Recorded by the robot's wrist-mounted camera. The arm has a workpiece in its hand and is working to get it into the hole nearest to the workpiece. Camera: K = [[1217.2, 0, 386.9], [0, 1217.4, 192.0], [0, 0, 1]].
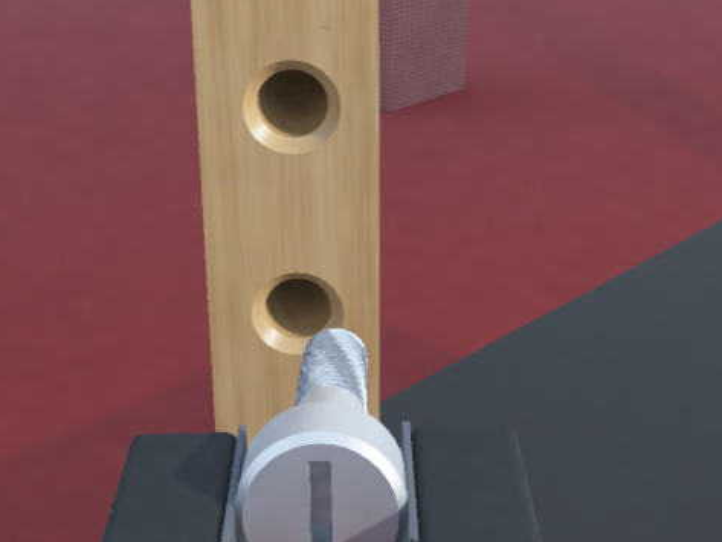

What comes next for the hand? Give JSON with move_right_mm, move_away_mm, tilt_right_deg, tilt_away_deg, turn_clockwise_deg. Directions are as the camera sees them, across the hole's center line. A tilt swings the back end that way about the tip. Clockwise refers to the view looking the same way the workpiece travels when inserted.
{"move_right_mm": -6.3, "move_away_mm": 1.6, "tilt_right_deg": 2, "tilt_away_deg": 11, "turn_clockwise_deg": 0}
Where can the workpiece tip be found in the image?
[335, 358]
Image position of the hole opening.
[297, 314]
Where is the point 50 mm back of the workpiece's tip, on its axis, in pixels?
[322, 502]
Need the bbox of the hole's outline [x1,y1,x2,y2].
[263, 283, 331, 343]
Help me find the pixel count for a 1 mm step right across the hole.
6.1
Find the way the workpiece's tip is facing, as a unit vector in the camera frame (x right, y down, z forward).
[-0.01, -0.19, 0.98]
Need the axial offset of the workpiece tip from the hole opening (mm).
16.7 mm
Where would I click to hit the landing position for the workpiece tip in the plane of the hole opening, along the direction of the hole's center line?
[336, 307]
